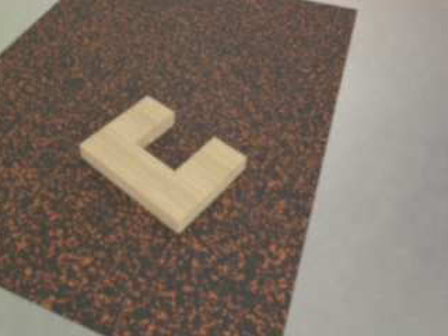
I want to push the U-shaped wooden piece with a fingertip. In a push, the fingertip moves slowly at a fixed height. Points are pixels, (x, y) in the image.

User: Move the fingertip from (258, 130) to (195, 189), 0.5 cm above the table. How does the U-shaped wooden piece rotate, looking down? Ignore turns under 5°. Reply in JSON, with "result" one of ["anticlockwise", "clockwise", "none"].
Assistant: {"result": "clockwise"}
